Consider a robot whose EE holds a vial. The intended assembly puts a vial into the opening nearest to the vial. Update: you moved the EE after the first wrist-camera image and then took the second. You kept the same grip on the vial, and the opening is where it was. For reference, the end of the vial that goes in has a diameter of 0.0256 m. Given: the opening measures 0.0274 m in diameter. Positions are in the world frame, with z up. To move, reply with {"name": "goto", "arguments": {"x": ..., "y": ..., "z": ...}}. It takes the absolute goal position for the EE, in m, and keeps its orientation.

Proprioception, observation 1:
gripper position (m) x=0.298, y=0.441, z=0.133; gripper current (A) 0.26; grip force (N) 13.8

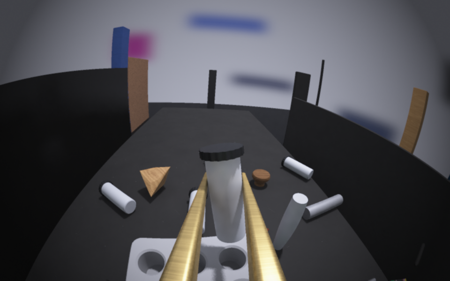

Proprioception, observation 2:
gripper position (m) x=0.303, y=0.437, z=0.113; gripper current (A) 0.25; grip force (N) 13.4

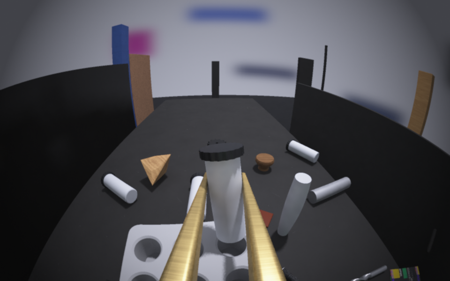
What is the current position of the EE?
x=0.303, y=0.437, z=0.113
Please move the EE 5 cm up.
{"name": "goto", "arguments": {"x": 0.303, "y": 0.437, "z": 0.163}}
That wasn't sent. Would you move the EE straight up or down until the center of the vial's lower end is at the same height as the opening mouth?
{"name": "goto", "arguments": {"x": 0.303, "y": 0.437, "z": 0.101}}
